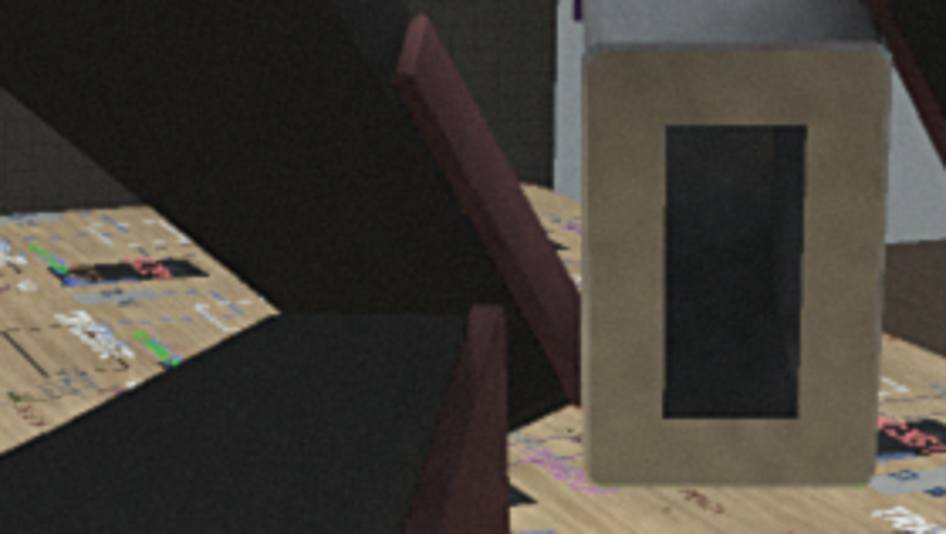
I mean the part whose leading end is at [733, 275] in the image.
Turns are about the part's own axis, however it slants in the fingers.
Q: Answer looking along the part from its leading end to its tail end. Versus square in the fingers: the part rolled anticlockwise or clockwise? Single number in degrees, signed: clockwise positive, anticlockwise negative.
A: 27

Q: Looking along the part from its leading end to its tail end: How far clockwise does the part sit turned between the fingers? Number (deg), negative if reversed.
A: 27
